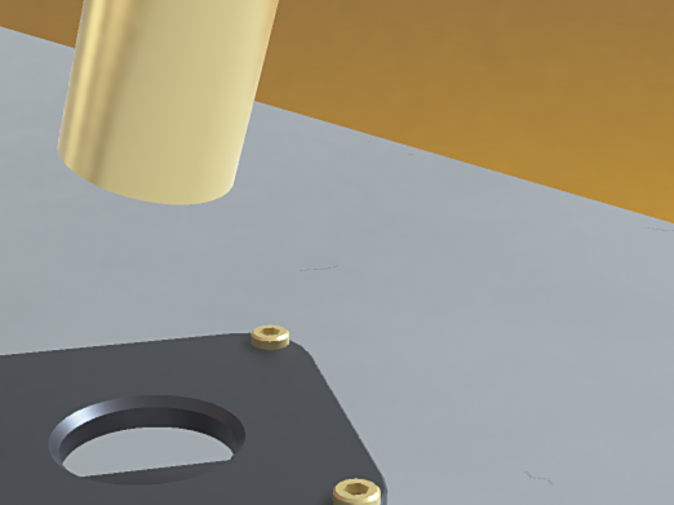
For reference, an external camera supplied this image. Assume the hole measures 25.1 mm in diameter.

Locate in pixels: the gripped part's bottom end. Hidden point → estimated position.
(146,161)
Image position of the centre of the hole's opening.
(147,437)
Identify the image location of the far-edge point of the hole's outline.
(145,399)
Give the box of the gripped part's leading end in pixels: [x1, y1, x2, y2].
[57, 121, 233, 204]
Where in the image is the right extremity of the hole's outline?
(235,432)
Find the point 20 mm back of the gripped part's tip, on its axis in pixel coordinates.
(176,23)
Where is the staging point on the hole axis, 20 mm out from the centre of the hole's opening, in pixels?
(141,306)
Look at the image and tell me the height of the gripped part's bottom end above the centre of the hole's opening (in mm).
39 mm
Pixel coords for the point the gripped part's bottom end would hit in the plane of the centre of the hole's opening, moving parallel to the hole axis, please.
(158,418)
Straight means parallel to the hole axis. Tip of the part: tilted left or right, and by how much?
Left by 13°
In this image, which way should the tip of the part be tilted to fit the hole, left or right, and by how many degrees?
Right, 13 degrees
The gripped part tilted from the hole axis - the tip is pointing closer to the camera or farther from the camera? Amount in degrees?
farther, 9°
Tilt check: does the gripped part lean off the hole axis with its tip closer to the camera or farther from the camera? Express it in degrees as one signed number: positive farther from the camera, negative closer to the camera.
9
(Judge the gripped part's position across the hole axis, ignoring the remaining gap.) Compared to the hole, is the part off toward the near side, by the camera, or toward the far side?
Toward the far side, 6 mm.
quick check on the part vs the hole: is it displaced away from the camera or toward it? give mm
away from the camera, 6 mm
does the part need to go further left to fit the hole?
yes
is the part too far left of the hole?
no
